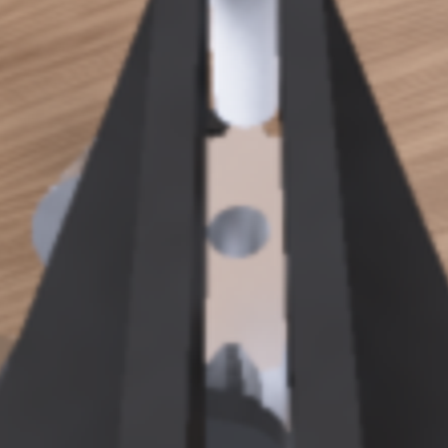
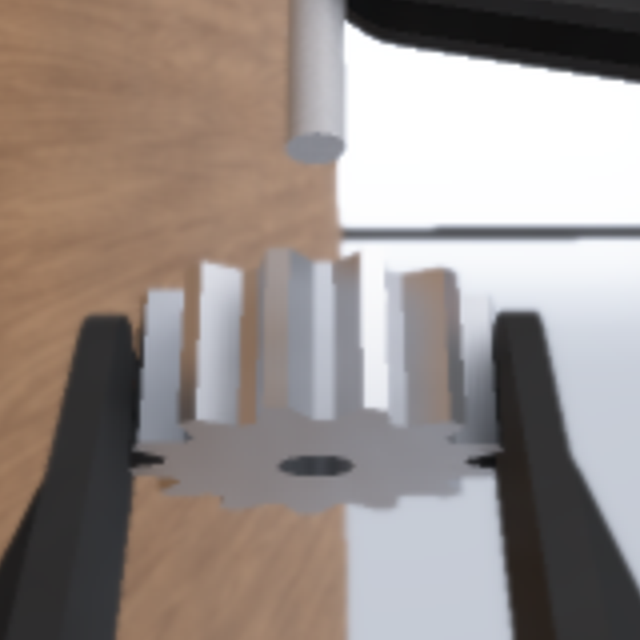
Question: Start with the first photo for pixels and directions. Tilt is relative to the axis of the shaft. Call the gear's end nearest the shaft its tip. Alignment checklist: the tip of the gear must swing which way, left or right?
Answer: right
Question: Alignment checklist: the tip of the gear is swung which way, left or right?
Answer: left
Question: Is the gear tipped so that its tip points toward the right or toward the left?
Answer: Its tip points toward the left.
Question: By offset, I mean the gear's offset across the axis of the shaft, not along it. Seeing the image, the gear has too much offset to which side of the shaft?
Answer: The left
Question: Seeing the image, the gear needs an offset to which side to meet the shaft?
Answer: The right
